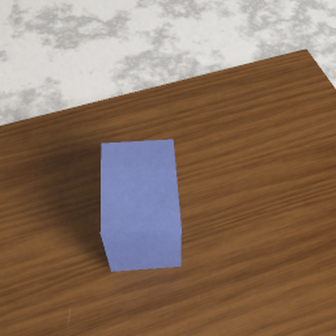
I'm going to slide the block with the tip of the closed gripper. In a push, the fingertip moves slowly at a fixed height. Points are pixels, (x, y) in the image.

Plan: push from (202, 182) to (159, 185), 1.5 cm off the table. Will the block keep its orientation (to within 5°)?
No
